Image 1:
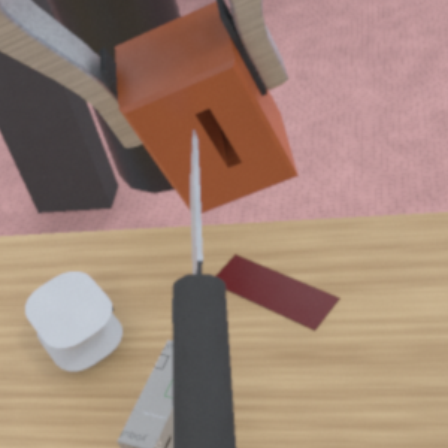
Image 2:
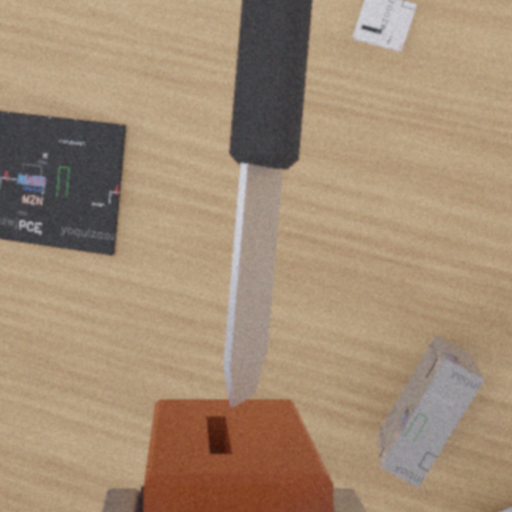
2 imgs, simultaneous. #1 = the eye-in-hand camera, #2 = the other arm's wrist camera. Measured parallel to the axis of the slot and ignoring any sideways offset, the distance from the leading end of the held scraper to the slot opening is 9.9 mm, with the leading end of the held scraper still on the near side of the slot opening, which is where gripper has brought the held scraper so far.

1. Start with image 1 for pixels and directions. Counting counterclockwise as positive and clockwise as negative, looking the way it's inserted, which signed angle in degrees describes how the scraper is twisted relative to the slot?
-27°
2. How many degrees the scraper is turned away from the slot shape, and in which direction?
27° clockwise
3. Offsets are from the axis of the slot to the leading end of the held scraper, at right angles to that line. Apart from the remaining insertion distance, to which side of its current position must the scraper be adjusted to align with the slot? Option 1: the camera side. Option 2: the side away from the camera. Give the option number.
2
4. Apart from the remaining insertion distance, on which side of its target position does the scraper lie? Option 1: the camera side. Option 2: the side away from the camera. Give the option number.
1
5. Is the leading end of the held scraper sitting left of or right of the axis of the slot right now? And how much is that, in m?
Left, 0.0071 m
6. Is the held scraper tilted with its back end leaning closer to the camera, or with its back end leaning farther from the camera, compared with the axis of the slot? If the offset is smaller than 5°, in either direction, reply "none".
none
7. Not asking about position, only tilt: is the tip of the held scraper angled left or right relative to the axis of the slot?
Right
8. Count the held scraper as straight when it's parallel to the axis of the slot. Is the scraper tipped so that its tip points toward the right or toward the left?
Its tip points toward the right.
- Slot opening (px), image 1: (219, 139)
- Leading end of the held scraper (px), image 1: (193, 145)
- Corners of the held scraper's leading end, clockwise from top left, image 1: (192, 129), (195, 129), (193, 160), (191, 160)
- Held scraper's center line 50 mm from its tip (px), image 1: (199, 308)
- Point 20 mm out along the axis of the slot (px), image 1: (228, 191)
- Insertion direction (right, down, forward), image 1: [-0.08, -0.66, 0.75]
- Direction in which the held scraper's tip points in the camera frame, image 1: [0.00, -0.70, 0.72]
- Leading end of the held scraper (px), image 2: (243, 400)
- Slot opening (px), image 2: (218, 433)
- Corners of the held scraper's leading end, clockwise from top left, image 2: (230, 406), (252, 393), (255, 394), (233, 407)
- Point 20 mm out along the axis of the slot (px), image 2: (218, 336)
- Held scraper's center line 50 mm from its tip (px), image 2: (265, 139)
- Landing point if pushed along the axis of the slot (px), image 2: (243, 451)
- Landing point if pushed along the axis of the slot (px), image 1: (189, 120)
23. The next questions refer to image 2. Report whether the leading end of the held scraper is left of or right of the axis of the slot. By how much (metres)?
Right, 0.0049 m
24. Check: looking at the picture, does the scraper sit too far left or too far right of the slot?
Too far right
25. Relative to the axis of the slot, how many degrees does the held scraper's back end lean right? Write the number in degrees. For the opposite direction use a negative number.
+5
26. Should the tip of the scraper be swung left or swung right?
It should be swung right.
